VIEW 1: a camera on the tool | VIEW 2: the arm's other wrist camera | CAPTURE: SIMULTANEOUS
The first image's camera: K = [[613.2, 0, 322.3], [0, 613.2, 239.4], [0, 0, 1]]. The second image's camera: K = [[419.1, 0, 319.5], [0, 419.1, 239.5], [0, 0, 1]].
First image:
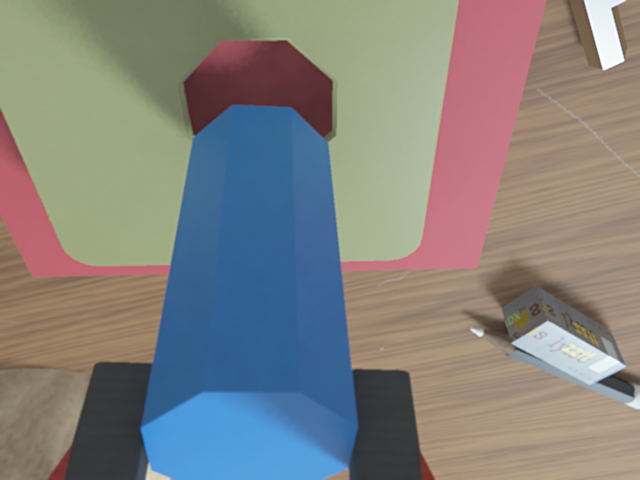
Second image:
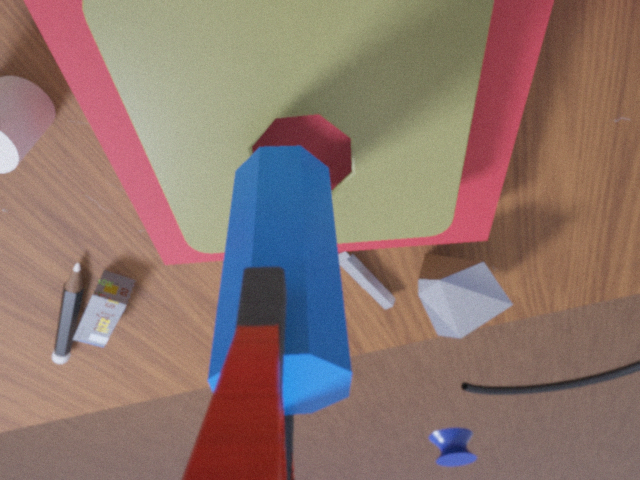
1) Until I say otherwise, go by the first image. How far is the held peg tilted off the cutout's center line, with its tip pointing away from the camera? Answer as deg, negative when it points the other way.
2
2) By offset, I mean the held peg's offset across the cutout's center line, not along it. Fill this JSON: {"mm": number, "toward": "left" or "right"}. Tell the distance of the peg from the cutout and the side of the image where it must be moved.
{"mm": 1, "toward": "left"}
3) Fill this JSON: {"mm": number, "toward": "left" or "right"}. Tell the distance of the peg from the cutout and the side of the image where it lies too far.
{"mm": 1, "toward": "right"}
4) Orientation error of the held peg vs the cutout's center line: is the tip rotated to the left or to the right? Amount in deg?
left, 1°
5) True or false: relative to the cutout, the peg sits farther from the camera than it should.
True
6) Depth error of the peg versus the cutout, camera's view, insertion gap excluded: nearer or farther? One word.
farther
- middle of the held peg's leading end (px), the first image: (261, 163)
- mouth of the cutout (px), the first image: (259, 110)
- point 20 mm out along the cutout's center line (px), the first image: (254, 169)
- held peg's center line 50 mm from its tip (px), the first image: (254, 362)
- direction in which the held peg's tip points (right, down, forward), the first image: [-0.05, -0.69, 0.72]
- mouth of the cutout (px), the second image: (303, 161)
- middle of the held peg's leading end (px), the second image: (283, 184)
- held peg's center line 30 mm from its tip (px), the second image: (282, 259)
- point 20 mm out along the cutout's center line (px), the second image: (302, 202)
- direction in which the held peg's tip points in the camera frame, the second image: [-0.06, -0.73, 0.68]
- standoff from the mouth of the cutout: 0.011 m
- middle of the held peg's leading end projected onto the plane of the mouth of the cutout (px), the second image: (284, 164)
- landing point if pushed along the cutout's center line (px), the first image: (263, 133)
